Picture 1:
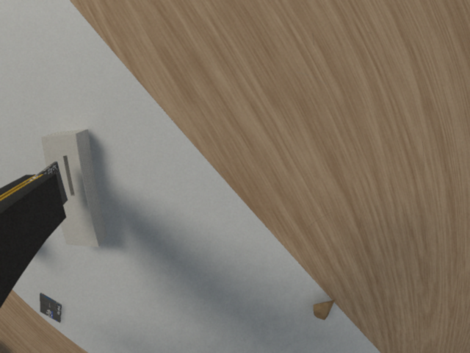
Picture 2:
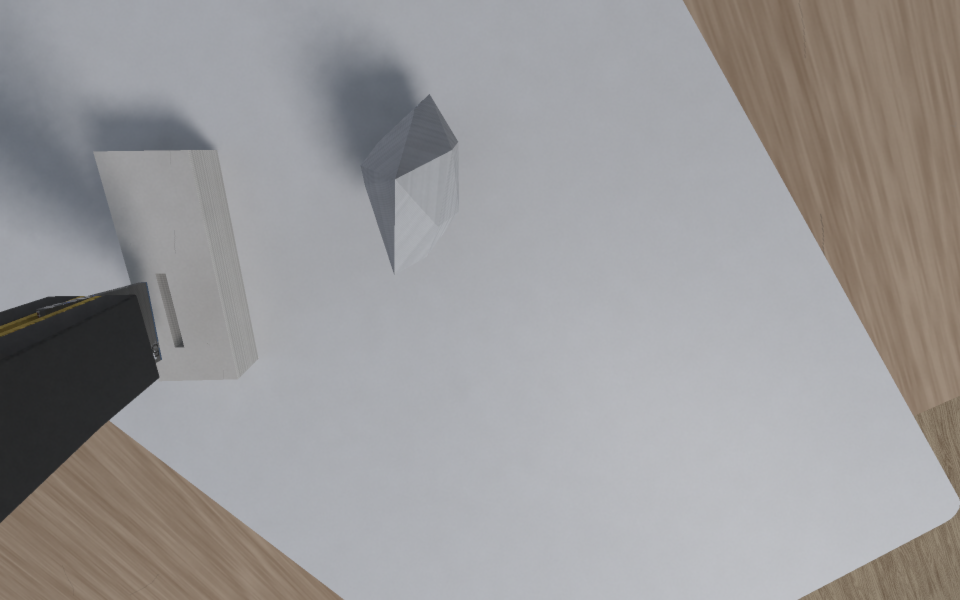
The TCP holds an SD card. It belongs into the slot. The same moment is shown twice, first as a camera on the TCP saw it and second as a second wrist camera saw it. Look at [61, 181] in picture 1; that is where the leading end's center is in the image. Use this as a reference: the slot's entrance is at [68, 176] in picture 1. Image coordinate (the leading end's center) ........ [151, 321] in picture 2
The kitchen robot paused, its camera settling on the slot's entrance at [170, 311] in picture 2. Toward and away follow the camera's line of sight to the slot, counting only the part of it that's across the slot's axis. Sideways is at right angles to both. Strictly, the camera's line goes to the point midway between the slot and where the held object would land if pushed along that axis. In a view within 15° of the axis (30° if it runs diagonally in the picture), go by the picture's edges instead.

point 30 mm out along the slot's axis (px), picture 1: [39, 195]
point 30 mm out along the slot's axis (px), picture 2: [93, 353]
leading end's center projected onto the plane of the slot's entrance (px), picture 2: [170, 311]
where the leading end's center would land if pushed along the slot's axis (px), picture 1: [68, 176]

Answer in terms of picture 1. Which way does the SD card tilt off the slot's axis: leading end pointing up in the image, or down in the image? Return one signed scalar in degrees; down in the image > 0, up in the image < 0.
-5

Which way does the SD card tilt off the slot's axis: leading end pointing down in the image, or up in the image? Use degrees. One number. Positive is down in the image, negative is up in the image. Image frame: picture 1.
-5

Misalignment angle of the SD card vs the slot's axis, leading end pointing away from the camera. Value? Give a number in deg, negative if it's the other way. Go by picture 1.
-3

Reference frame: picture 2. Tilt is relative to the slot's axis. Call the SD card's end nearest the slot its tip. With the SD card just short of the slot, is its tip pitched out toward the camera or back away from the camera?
Back away from the camera

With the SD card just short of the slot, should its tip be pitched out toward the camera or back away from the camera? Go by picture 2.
Out toward the camera
